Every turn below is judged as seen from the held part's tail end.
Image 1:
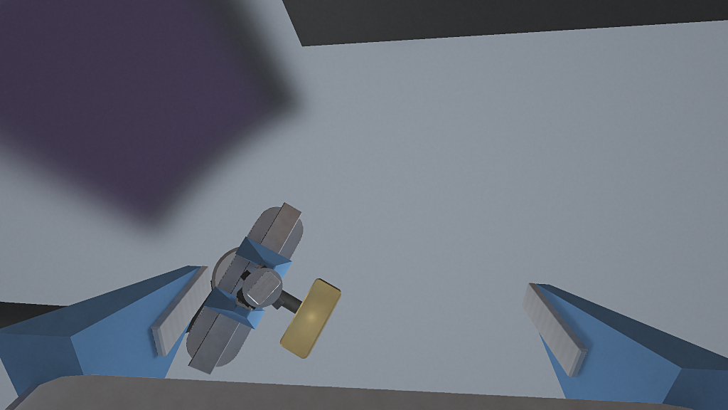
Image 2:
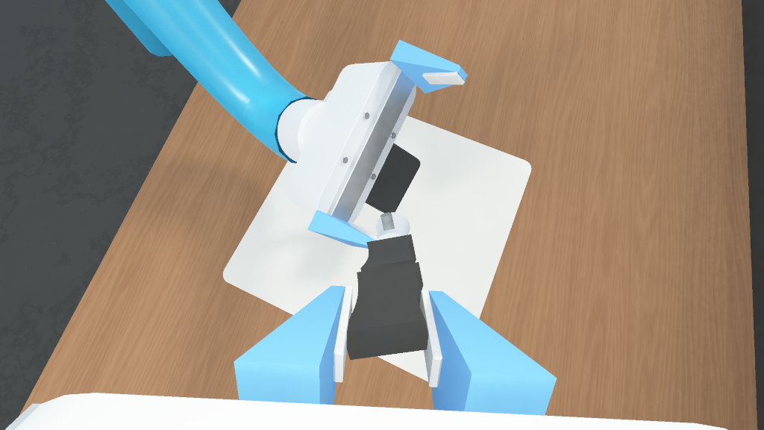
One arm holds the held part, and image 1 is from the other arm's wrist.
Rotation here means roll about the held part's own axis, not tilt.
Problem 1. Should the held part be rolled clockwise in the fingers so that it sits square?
yes

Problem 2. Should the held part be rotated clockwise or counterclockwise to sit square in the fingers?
clockwise
